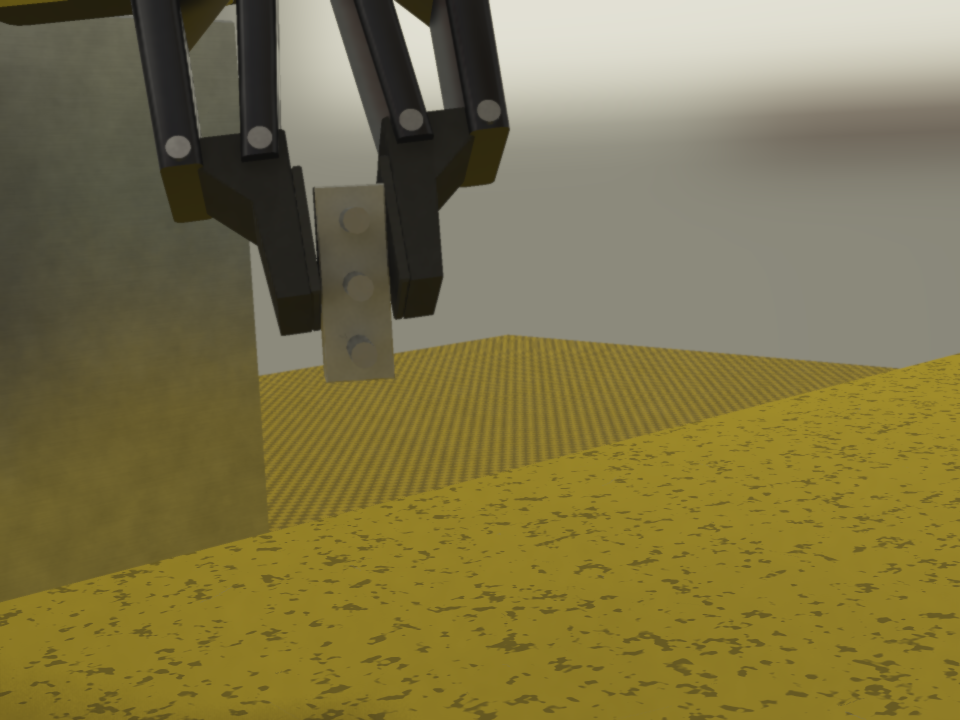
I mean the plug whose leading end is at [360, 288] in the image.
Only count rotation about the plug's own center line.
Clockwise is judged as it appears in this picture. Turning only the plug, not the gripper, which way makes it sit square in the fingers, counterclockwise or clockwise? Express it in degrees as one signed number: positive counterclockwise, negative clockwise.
4

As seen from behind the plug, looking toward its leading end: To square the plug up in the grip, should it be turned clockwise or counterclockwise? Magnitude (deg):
clockwise, 4°

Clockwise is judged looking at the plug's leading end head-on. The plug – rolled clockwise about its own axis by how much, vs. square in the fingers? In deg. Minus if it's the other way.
4

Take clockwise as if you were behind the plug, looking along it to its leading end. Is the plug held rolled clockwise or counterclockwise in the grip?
counterclockwise
